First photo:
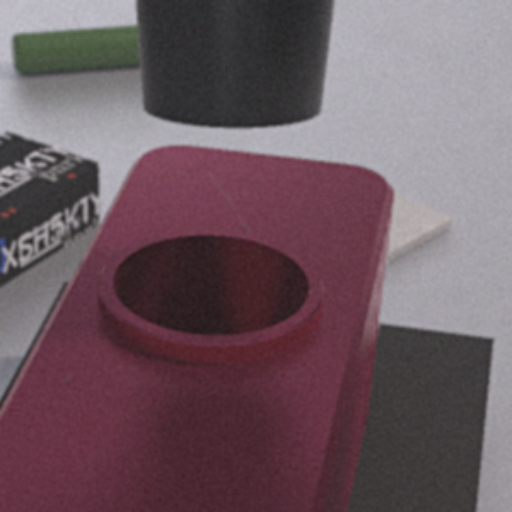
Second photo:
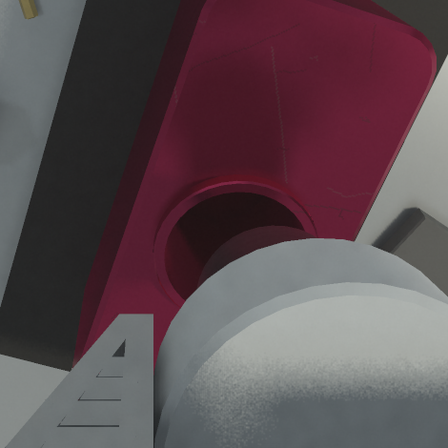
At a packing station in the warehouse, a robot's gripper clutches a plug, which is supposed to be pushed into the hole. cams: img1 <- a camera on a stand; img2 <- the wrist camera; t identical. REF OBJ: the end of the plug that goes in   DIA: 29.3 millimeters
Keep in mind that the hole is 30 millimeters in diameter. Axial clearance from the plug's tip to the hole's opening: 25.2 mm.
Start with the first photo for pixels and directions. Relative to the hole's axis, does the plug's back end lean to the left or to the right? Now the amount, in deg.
1 degree left

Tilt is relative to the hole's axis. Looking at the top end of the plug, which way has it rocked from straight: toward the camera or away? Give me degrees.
Away from the camera, 12°

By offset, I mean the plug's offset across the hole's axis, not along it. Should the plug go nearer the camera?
Yes

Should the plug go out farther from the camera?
No
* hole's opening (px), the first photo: (211, 282)
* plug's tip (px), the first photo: (232, 107)
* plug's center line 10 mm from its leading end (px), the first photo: (233, 37)
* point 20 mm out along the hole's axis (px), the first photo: (216, 162)
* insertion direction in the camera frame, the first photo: [-0.02, 0.79, 0.62]
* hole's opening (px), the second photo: (236, 257)
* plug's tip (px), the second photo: (272, 299)
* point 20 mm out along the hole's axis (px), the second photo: (248, 314)
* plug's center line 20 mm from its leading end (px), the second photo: (296, 354)
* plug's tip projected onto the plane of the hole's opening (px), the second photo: (252, 227)
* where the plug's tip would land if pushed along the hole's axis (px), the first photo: (224, 259)

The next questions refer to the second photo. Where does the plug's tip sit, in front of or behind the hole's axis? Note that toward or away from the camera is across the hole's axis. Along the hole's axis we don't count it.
in front

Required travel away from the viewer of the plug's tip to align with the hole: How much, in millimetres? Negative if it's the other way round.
6.0

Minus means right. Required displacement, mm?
4.6 mm

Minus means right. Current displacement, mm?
-4.6 mm
